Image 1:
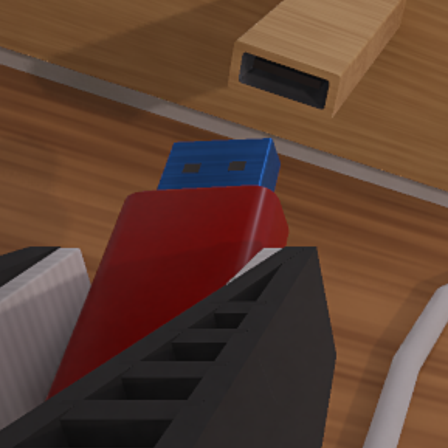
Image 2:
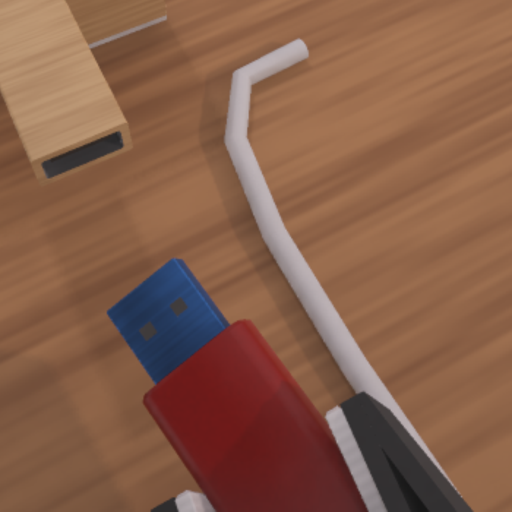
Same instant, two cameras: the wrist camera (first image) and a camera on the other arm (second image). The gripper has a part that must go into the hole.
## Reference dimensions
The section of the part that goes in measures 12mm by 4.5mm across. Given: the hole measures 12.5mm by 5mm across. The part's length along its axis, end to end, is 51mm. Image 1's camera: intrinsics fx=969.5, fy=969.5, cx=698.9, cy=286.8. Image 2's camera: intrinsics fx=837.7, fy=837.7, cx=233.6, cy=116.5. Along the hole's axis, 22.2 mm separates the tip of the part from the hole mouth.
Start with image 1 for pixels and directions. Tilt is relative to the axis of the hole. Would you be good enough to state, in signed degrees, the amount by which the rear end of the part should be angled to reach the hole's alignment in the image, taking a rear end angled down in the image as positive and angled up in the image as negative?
-14°
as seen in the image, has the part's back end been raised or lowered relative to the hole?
it's been lowered.
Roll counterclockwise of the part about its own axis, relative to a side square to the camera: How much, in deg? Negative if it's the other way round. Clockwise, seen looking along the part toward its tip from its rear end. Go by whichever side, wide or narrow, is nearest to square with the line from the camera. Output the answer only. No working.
27
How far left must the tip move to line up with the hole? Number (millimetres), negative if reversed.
-0.5
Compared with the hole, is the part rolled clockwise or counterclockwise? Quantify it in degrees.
Counterclockwise, 20 degrees
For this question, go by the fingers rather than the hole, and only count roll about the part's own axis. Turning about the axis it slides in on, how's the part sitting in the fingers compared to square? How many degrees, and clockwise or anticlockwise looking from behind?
3 degrees clockwise
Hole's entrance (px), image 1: [284, 81]
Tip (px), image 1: [228, 153]
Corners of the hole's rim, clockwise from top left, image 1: [242, 51], [330, 80], [323, 110], [237, 82]
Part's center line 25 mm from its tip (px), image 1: [186, 291]
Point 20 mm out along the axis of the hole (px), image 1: [235, 134]
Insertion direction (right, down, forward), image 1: [-0.05, -0.52, 0.85]
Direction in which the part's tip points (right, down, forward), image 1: [-0.15, -0.71, 0.69]
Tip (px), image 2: [144, 284]
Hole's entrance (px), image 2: [83, 154]
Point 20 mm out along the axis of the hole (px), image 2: [135, 266]
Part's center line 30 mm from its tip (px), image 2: [277, 473]
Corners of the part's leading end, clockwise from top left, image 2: [104, 312], [173, 256], [181, 257], [115, 311]
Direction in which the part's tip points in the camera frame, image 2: [-0.60, -0.75, 0.28]
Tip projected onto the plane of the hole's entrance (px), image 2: [86, 160]
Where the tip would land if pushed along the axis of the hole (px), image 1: [283, 92]
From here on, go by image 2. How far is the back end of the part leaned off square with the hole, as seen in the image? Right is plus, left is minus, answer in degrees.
10°
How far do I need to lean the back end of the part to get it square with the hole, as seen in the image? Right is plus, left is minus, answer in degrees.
-10°
